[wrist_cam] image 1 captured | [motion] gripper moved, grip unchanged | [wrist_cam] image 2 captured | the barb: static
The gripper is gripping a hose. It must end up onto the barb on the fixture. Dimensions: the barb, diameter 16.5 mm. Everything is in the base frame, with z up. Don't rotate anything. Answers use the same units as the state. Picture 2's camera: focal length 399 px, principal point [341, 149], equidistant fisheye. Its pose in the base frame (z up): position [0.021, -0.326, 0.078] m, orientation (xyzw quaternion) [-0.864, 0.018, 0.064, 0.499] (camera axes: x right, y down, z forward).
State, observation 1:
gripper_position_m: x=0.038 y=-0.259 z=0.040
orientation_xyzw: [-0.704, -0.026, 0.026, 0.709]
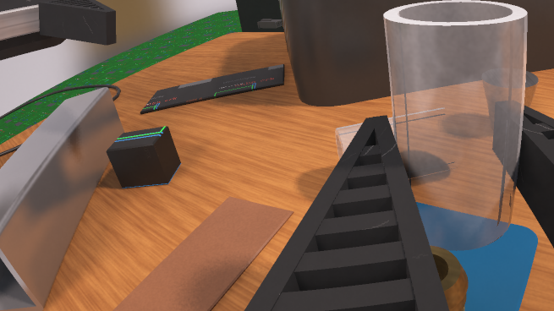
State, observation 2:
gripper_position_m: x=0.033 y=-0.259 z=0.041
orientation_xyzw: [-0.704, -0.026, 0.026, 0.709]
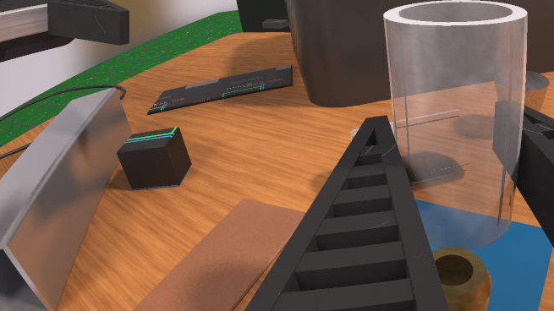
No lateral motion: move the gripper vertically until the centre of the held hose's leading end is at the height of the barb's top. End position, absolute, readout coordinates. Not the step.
x=0.033 y=-0.259 z=0.030

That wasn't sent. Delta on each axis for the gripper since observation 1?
x=-0.005 y=0.000 z=0.001

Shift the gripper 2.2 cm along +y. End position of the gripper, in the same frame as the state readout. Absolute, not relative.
x=0.033 y=-0.237 z=0.041
